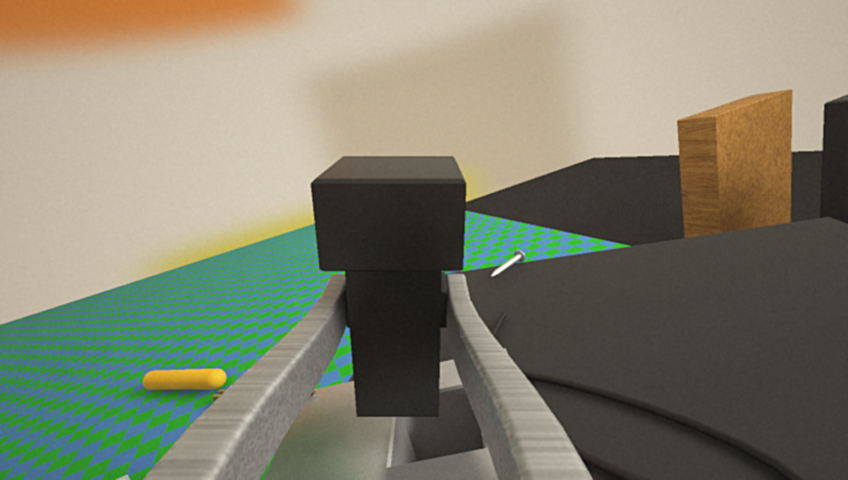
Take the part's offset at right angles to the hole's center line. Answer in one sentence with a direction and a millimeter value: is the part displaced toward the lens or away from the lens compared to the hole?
It is displaced 7.5 mm away from the lens.
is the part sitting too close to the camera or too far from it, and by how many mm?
too far from the camera, 7.5 mm
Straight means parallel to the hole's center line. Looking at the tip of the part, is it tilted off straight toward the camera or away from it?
Away
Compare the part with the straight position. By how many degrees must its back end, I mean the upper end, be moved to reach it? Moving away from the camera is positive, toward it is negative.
+7.6°
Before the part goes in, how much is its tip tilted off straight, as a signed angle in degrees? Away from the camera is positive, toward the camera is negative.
+7.6°
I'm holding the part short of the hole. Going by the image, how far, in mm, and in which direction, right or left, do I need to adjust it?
9.1 mm, right
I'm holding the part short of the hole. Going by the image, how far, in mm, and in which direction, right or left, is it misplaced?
9.1 mm, left
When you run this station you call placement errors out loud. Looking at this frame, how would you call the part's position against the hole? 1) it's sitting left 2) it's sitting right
1
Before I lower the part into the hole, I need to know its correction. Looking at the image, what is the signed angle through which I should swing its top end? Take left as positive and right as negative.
12.9°
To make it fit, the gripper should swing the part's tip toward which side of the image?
Right
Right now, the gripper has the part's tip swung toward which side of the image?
Left
